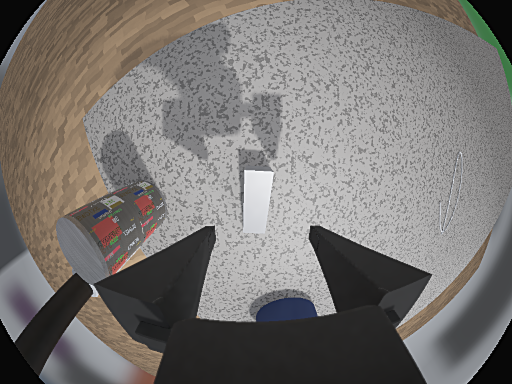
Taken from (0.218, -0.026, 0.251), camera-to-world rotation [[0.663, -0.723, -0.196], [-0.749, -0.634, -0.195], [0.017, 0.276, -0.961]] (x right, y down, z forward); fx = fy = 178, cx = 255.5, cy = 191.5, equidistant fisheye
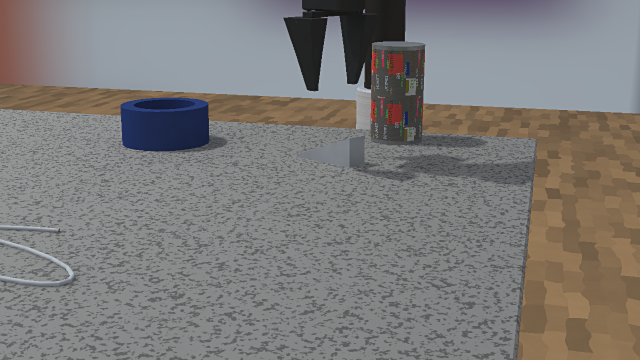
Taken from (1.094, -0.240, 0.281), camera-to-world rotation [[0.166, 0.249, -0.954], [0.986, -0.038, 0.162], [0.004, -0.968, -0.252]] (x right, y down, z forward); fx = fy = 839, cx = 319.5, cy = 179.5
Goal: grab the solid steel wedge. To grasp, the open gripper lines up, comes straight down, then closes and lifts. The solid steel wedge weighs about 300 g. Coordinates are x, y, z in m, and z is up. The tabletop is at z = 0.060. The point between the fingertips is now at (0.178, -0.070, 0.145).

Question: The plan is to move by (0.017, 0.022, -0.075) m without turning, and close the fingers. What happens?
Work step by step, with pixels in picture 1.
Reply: Open fingertips: (223, 173) and (285, 173)
Their height above the table: 0.011 m
Way in: clear.
The fingers overlap it by 0.022 m from their tips.
Width at the pads: 0.025 m
Once gripped, the pads press on it head-on.
Weight: about 300 g
Center of mass: (256, 194), 0.023 m horizontally from the middle of where it's gripped
The pads can hold that.
Answer: It's held firmly, and lifts cleanly.
